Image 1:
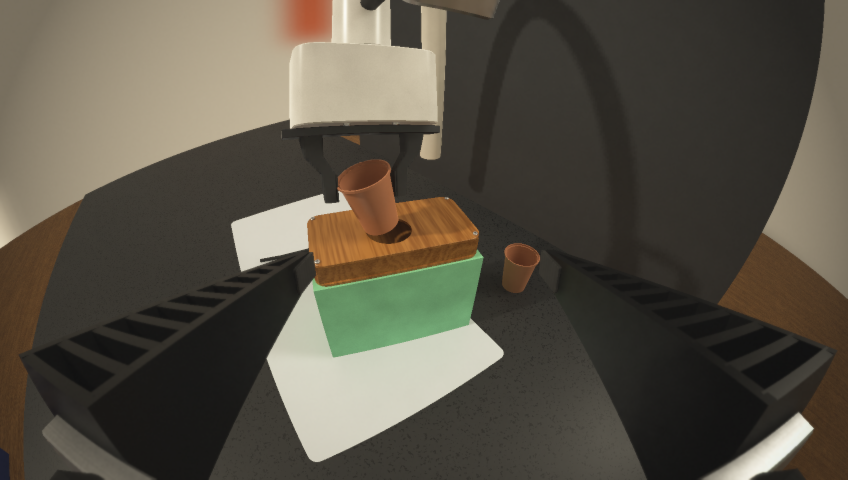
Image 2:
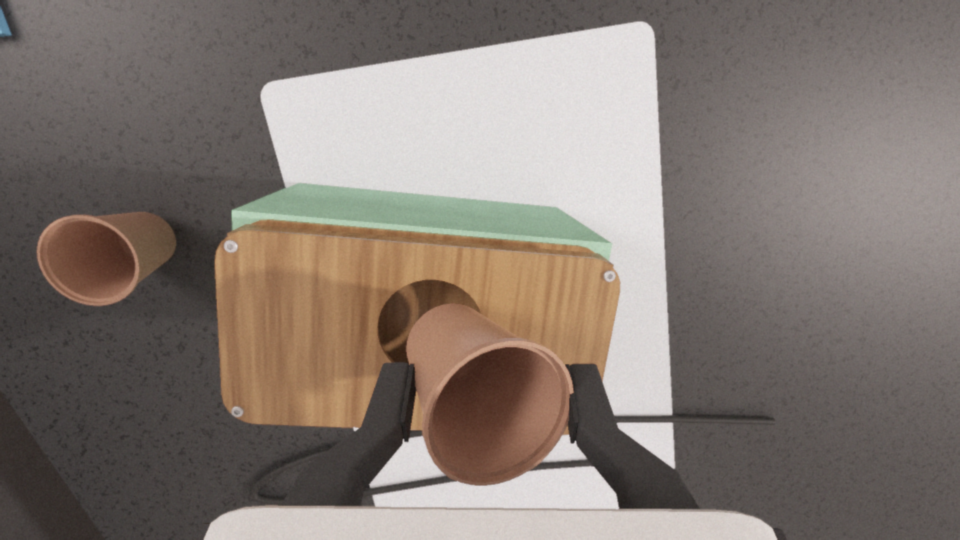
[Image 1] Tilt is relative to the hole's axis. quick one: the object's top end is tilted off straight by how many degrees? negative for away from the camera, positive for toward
+5°
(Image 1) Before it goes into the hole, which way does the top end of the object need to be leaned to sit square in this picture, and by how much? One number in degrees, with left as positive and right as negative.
-15°
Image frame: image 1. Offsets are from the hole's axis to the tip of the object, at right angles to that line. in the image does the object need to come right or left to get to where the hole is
right
